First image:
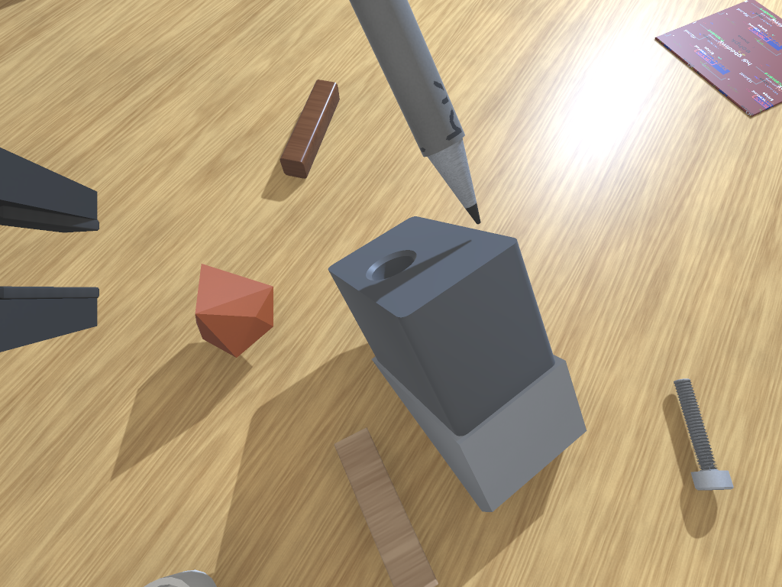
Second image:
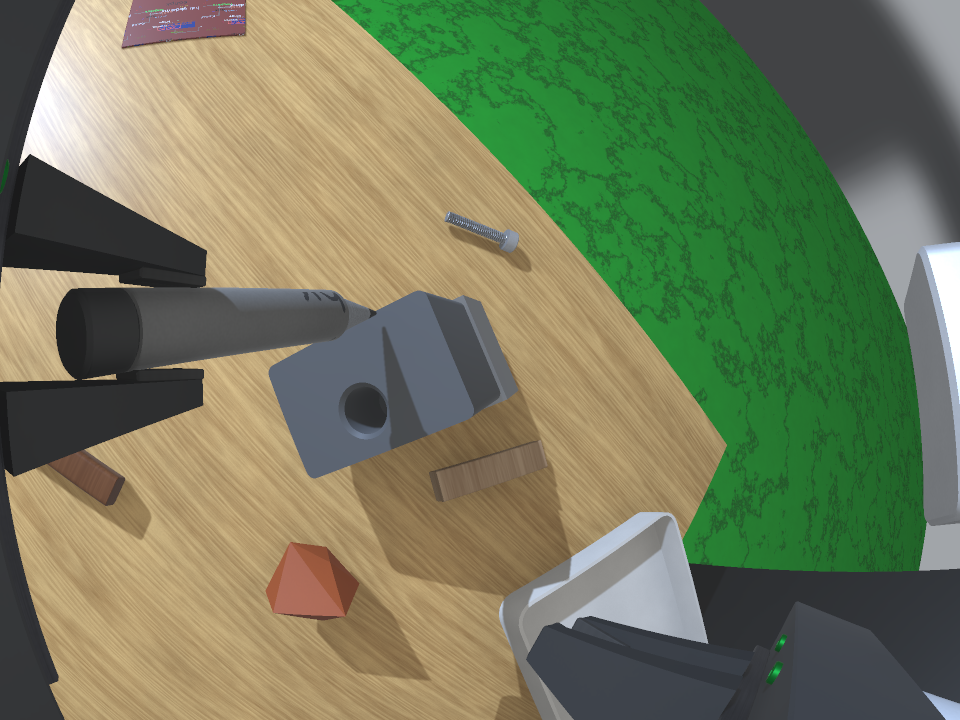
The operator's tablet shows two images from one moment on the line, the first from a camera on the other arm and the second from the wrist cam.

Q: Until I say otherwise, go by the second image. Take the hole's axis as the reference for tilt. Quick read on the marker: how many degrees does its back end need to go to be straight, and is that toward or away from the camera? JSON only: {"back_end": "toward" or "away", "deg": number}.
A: {"back_end": "toward", "deg": 4}
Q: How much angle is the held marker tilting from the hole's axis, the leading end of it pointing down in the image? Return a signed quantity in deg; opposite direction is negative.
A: -4
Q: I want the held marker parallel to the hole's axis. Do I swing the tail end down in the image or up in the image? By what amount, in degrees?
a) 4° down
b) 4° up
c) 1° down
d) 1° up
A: b
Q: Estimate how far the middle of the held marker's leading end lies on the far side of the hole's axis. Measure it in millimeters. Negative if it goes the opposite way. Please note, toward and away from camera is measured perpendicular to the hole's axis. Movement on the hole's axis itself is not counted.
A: -12.1
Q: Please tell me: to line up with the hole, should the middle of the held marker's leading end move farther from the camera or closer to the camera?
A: farther
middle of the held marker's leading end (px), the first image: (478, 223)
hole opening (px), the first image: (391, 264)
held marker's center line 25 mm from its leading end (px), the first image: (452, 165)
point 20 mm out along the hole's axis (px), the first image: (371, 223)
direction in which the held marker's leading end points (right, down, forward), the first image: [0.46, 0.81, 0.37]
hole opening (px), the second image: (363, 411)
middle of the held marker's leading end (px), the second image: (374, 313)
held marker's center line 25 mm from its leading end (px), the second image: (340, 314)
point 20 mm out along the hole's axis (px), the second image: (340, 418)
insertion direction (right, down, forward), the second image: [0.21, -0.04, 0.98]
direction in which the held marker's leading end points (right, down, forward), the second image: [0.27, -0.11, 0.96]
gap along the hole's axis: 4.7 mm
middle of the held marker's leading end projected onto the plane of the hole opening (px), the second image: (379, 313)
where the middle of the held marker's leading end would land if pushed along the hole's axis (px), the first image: (482, 233)
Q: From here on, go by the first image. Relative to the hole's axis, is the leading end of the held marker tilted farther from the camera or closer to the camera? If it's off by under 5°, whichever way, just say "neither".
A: neither
